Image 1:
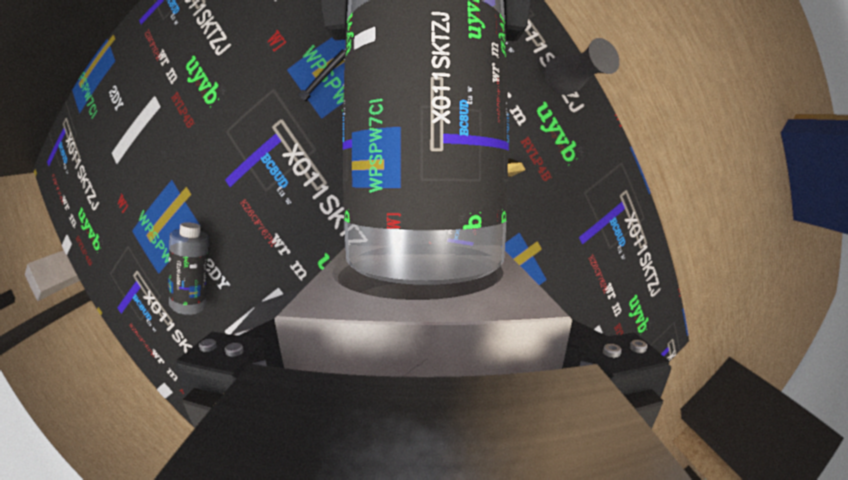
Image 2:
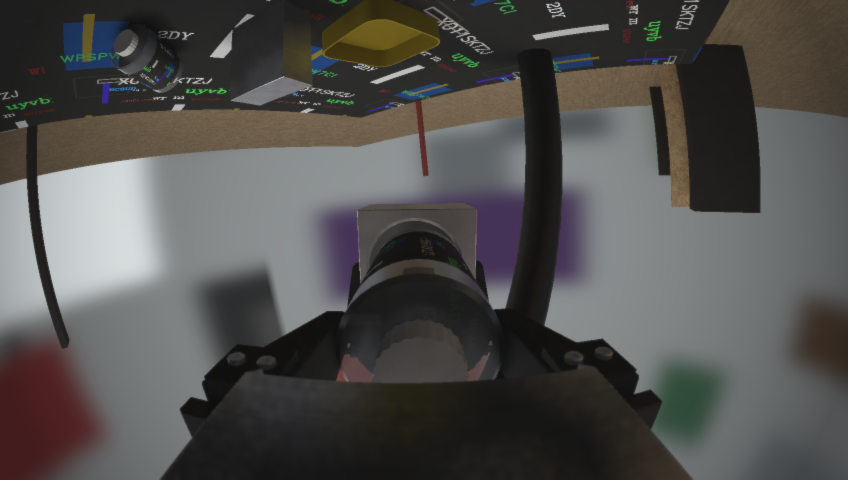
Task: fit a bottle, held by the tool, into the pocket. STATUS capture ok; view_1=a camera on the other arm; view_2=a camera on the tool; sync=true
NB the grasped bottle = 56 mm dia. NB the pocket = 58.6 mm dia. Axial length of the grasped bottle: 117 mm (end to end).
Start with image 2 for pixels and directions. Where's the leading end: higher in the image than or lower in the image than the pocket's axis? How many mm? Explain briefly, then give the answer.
Leading end at [418, 271], pocket at [414, 266]
Gap along the axis ≈ 3.5 mm
Pushed straight in, it lands at [418, 270]
Its miss has a component of 3.6 px toward the bottom of the picture
Scale that way ≈ 1.51 px/mm
Offset = 3.6 / 1.51 = 2.4 mm
Final answer: 2.4 mm lower
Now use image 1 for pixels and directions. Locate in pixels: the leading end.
[425, 259]
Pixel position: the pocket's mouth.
[417, 267]
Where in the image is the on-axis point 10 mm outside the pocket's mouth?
[417, 240]
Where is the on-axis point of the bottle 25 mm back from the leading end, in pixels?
[425, 189]
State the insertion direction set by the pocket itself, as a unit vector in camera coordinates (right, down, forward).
[0.00, 0.98, 0.21]
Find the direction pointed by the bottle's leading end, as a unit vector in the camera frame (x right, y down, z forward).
[0.00, 0.98, 0.21]
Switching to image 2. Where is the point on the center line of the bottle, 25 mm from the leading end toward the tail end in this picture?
[418, 283]
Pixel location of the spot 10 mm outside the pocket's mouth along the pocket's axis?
[414, 270]
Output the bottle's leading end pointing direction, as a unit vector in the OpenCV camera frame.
[-0.02, -0.17, 0.99]
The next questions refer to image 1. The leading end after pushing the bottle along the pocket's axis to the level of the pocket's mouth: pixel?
[425, 269]
